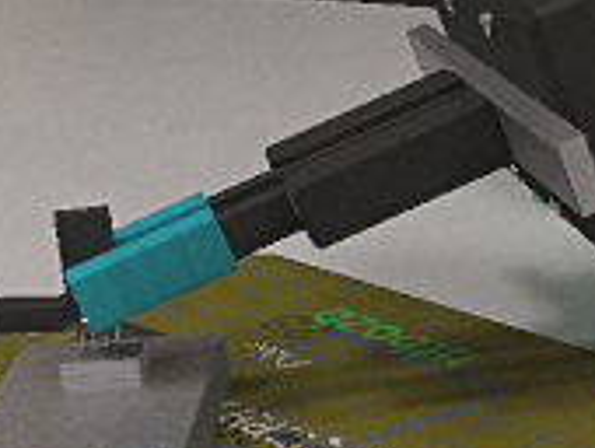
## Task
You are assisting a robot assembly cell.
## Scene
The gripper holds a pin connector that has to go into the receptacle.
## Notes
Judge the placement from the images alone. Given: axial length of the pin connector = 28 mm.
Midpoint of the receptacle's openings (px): (102, 352)
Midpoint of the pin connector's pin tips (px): (101, 345)
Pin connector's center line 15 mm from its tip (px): (90, 274)
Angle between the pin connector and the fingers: 72 deg
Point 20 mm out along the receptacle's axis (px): (88, 258)
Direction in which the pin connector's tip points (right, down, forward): [0.06, 0.93, 0.36]
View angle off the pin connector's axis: 75 deg
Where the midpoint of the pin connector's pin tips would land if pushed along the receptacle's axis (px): (102, 351)
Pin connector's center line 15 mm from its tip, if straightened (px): (91, 275)
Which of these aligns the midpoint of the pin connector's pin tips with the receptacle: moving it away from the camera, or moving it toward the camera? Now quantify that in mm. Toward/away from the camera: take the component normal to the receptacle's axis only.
Unclear from this view: probably between 4 mm toward and 7 mm away. I'd look again from closer, or from another side.
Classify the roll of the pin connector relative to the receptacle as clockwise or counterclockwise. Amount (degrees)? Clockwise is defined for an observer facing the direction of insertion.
Hard to tell from this view: somewhere between 5 deg clockwise and 33 deg counterclockwise. I'd look again from closer, or from another side.
